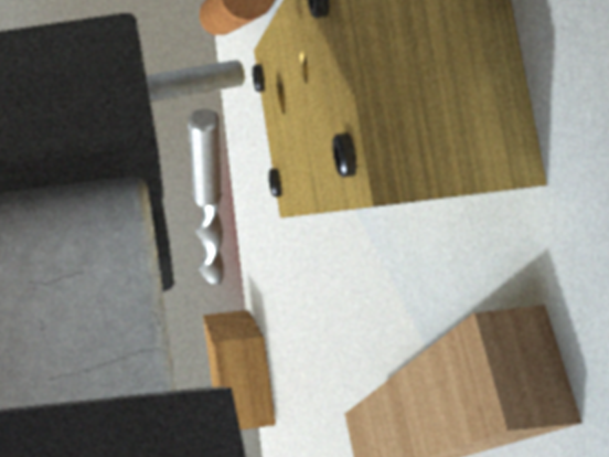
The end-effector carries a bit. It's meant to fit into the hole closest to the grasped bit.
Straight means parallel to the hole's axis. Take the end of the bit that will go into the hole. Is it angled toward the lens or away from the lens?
Away from the lens

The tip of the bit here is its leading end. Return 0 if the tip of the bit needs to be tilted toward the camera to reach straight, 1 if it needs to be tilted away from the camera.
0

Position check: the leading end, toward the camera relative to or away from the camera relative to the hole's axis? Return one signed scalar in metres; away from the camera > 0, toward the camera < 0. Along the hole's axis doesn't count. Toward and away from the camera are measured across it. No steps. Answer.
0.0009
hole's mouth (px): (304, 67)
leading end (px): (241, 72)
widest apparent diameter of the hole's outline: 31 px
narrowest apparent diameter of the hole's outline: 6 px
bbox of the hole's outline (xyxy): [301, 52, 308, 82]
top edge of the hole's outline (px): (302, 52)
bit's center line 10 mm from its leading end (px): (160, 86)
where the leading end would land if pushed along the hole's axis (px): (302, 63)
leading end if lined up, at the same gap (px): (243, 76)
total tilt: 9.1 degrees
